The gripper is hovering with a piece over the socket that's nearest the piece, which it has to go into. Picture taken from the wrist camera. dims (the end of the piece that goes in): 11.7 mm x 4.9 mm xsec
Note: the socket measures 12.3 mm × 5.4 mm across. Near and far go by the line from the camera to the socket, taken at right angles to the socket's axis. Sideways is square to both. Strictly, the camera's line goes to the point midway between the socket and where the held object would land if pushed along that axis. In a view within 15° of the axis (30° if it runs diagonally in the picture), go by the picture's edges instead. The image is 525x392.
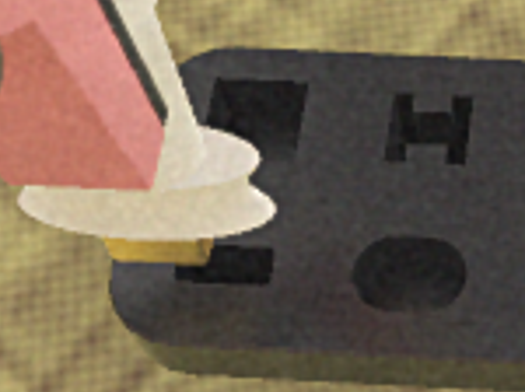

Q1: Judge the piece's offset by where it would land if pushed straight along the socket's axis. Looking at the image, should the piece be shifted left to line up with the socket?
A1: No

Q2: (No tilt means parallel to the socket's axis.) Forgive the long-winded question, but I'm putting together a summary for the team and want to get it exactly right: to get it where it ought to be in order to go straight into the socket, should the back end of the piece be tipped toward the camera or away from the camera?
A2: Toward

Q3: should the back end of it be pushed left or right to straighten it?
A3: left

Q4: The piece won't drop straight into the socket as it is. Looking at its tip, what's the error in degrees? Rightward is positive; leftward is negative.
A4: -5°
